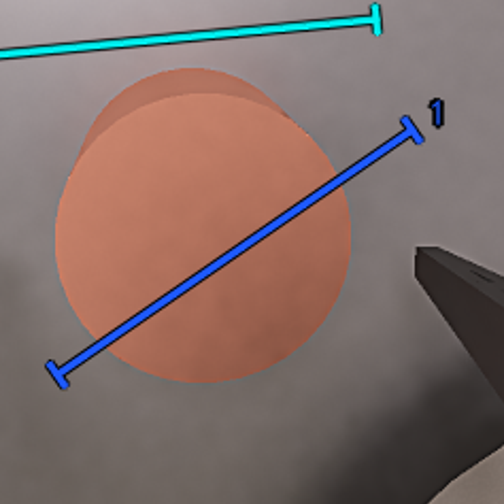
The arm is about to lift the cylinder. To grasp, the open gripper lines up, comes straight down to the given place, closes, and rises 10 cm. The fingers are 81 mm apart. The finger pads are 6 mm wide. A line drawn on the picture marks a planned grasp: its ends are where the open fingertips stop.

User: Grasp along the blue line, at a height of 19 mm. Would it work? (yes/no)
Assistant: yes
